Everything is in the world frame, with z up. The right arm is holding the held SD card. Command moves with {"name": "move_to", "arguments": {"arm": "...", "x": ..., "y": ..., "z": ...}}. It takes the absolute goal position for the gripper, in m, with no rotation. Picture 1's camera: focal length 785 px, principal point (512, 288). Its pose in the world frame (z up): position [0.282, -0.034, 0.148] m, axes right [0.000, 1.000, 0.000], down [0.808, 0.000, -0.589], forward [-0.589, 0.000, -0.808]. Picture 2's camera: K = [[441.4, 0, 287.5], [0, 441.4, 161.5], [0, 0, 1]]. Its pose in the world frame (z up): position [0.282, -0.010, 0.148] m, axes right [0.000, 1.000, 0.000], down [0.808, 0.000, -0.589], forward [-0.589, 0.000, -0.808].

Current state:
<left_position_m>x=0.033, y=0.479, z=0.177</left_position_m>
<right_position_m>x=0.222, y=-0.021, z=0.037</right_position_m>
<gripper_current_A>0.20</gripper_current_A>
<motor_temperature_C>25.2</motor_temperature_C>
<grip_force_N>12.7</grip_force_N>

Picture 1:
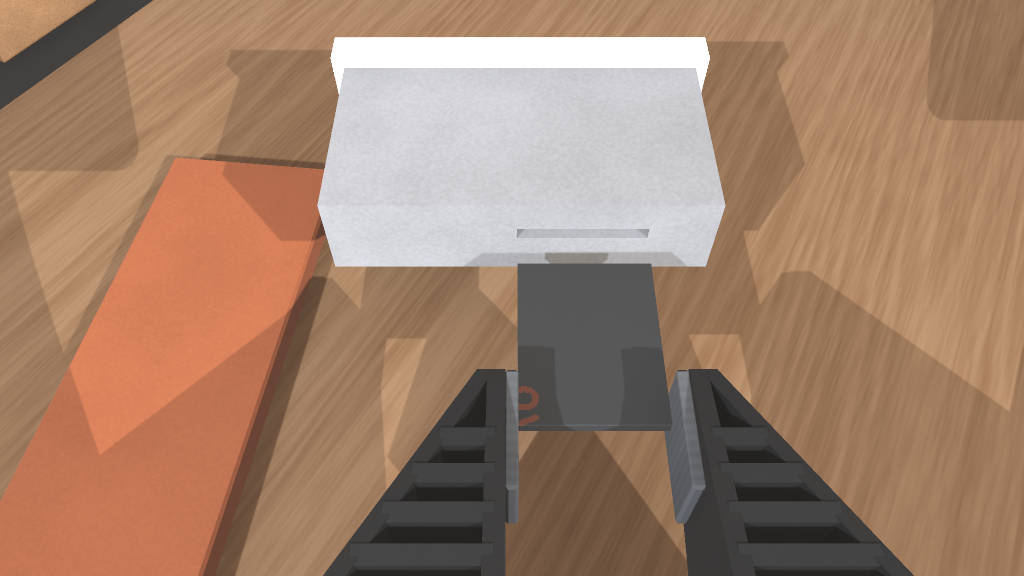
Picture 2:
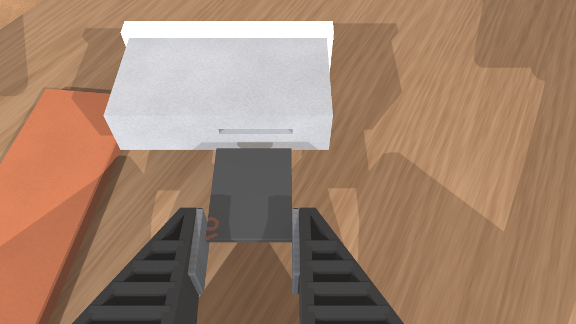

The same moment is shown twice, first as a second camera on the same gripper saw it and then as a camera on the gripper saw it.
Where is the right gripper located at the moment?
x=0.222, y=-0.021, z=0.037

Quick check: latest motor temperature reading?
25.2 C
